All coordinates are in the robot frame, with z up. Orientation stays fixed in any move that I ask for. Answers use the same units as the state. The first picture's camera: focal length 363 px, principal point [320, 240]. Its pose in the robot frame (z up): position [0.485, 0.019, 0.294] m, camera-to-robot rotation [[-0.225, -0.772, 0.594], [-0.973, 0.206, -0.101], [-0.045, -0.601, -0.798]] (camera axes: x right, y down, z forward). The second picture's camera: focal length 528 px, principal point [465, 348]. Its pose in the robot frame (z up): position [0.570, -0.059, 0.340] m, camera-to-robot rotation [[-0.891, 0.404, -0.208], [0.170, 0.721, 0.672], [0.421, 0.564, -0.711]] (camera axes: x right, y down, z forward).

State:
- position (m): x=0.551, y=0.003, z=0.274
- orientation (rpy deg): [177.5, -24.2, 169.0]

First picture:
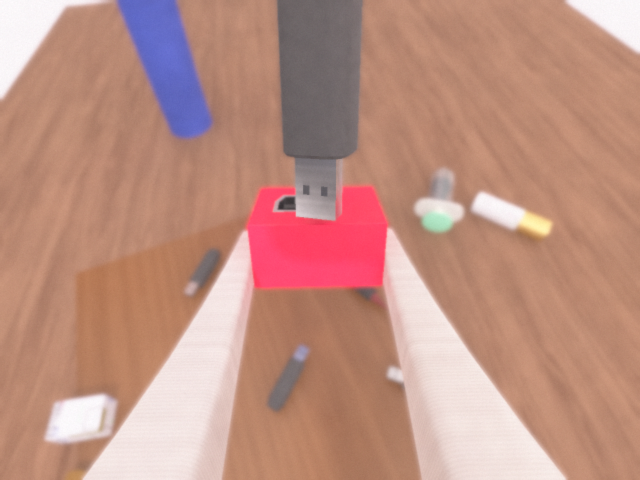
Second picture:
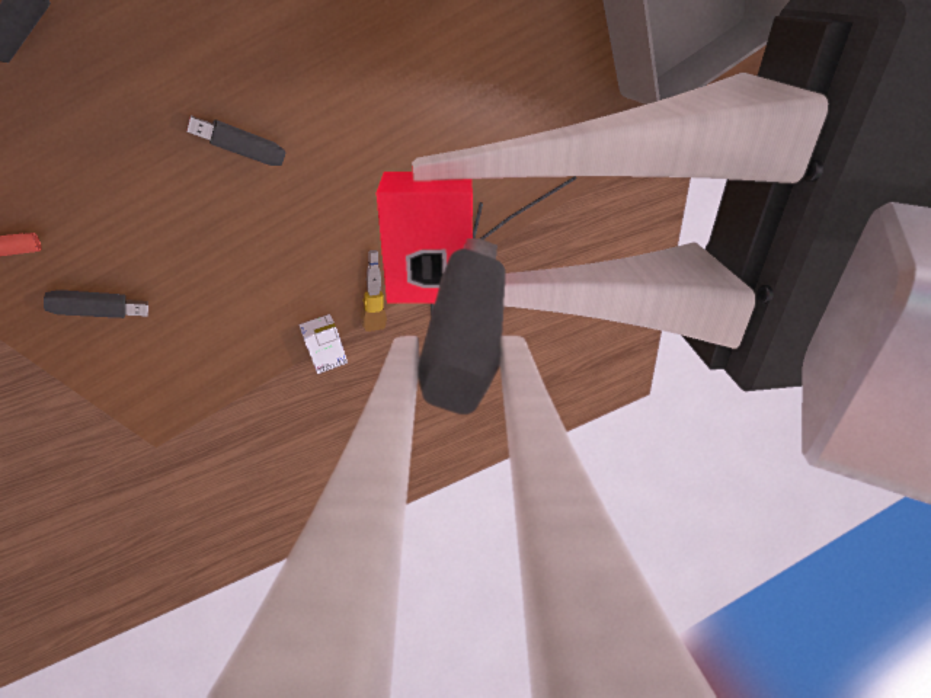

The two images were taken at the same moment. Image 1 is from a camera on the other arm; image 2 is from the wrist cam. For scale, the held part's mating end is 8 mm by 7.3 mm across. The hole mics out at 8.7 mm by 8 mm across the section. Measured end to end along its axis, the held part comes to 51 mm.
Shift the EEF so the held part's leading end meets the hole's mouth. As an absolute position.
x=0.562, y=0.007, z=0.267
